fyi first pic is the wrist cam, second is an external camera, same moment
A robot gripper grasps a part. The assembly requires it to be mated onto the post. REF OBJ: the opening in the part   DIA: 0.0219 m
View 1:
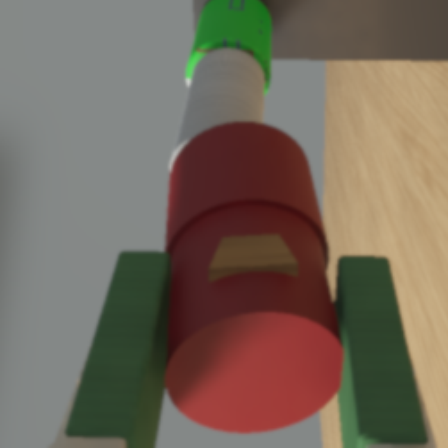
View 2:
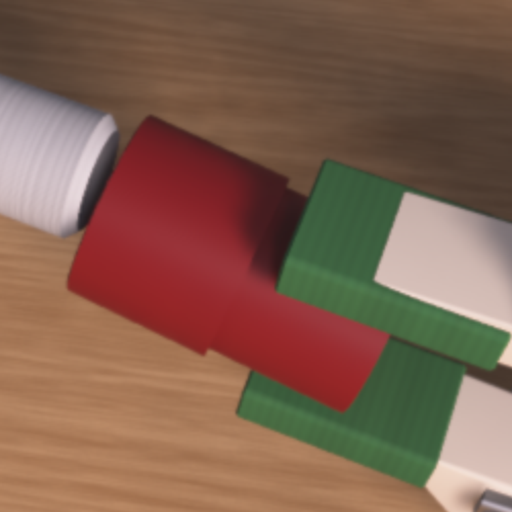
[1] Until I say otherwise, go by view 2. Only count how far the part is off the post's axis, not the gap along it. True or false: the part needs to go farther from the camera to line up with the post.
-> False
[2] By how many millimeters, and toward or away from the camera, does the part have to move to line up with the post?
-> 5.3 mm toward the camera.
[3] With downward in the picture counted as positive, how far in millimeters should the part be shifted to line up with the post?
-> -2.7 mm
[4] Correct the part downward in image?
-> No
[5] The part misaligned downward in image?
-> Yes
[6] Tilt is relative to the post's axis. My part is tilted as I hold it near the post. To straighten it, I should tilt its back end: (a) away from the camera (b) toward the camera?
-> b
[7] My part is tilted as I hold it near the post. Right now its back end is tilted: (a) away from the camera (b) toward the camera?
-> a
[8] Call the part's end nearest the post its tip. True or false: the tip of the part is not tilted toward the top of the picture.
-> False
